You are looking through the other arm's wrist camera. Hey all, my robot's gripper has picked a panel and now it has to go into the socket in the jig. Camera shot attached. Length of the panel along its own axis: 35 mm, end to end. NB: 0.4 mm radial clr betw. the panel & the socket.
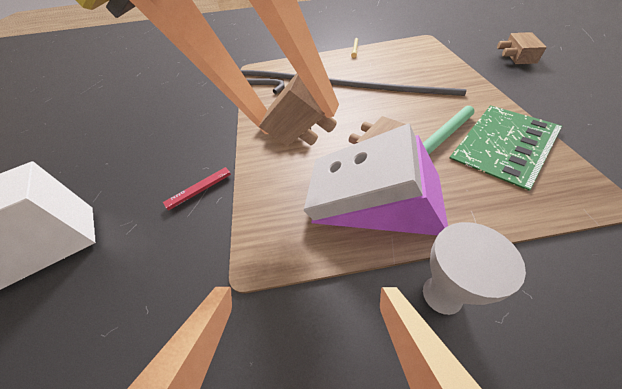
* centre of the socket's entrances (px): [346, 162]
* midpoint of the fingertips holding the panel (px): [299, 122]
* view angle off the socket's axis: 54 deg
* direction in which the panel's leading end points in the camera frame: [0.79, 0.47, 0.39]
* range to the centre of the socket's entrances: 18.0 cm
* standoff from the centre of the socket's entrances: 27.6 mm
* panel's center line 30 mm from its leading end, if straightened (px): [294, 95]
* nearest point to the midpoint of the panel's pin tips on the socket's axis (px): [325, 133]
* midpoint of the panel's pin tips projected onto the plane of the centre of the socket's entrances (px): [344, 162]
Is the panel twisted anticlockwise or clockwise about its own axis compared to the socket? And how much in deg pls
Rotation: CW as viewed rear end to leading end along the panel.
clockwise, 12 deg
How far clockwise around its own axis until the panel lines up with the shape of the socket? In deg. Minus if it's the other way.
-12
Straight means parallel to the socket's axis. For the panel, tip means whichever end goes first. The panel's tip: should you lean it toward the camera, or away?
away
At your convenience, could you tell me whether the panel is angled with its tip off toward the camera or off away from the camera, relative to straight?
Toward
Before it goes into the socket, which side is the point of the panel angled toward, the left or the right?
It's angled toward the right.
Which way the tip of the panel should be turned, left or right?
It should be turned to the left.
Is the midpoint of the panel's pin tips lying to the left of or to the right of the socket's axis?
left
